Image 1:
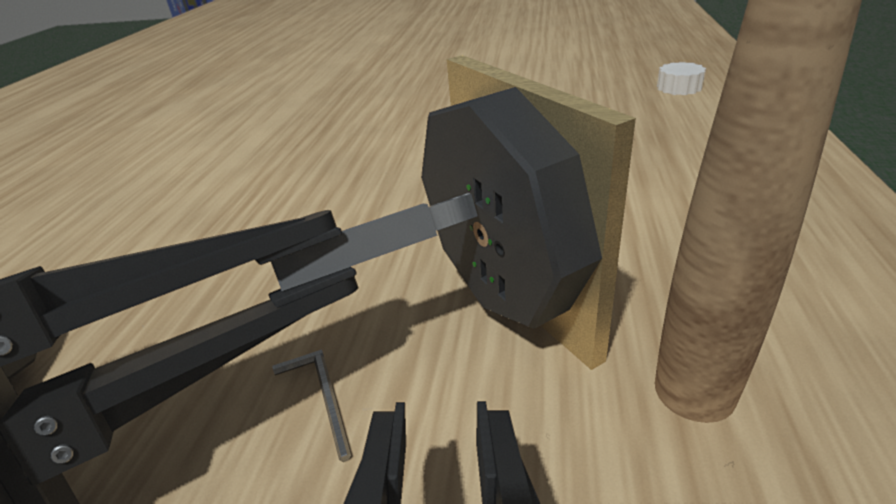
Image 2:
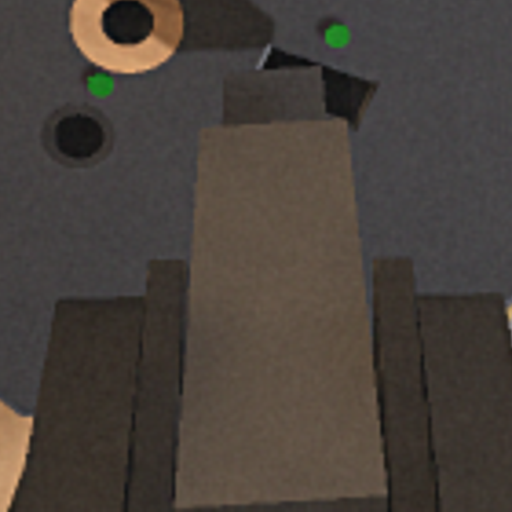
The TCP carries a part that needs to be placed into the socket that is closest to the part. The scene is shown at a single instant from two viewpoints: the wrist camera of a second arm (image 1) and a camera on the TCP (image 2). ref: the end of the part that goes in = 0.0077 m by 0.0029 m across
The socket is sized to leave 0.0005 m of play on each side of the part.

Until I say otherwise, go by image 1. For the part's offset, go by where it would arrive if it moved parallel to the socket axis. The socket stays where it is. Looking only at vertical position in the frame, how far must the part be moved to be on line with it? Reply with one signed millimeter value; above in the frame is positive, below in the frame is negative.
+3 mm

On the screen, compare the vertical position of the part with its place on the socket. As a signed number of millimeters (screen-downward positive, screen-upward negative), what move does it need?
-3 mm

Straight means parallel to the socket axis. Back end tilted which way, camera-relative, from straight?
Away from the camera.

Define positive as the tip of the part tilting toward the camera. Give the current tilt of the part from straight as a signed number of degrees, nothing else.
8.9

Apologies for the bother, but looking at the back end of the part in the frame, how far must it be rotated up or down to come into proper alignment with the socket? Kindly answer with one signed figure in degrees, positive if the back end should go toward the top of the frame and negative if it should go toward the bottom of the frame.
-2.0°

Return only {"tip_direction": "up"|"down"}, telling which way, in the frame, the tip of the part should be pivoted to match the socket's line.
{"tip_direction": "up"}

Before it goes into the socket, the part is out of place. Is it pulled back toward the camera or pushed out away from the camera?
Pushed out

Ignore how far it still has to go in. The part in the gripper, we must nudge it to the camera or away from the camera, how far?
To the camera, 2 mm.
